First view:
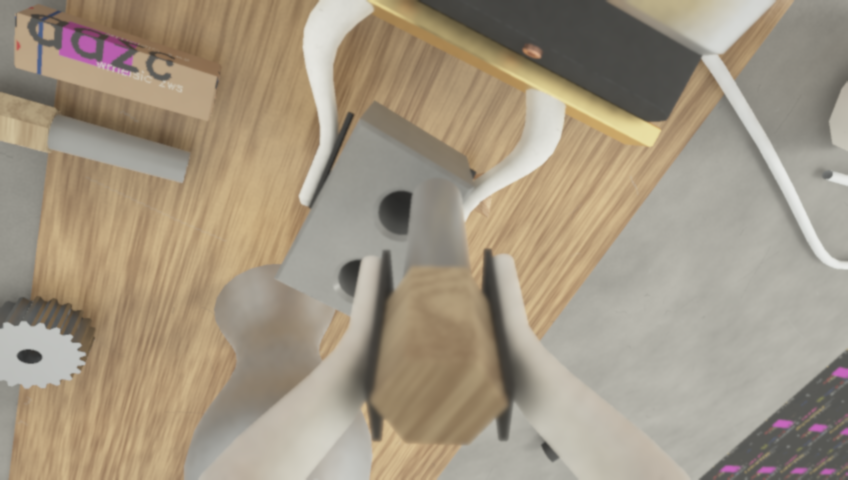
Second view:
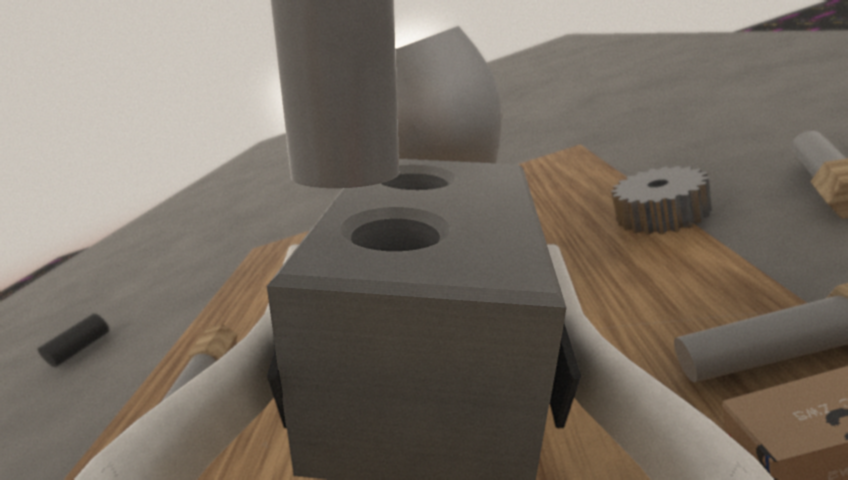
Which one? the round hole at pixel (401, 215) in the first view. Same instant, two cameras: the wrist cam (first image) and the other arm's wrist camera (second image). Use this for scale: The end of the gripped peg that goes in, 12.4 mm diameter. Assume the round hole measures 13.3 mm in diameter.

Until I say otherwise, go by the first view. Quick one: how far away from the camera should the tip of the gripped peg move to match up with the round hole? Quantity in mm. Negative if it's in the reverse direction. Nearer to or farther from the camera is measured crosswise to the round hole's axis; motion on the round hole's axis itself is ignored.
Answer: 8.9
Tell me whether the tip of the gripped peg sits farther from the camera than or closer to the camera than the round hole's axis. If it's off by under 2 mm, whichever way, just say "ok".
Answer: Closer
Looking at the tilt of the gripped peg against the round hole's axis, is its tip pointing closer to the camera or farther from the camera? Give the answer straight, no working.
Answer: Closer
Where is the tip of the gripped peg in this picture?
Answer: [436, 201]
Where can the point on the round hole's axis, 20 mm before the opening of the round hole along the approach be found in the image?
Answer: [396, 245]
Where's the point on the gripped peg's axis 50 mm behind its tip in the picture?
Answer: [438, 334]
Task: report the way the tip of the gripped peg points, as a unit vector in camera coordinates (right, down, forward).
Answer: [0.02, -0.48, 0.88]
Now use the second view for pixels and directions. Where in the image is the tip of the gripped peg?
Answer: [345, 174]
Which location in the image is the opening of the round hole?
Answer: [395, 226]
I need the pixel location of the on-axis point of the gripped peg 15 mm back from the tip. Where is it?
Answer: [335, 32]
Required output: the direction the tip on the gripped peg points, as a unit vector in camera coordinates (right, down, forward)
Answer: [0.01, 0.93, 0.37]
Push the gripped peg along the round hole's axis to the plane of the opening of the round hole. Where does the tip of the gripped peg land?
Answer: [350, 262]
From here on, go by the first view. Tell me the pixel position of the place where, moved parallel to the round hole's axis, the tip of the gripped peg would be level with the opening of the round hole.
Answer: [436, 187]
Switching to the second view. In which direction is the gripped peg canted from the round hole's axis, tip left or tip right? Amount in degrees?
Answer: Right, 1°
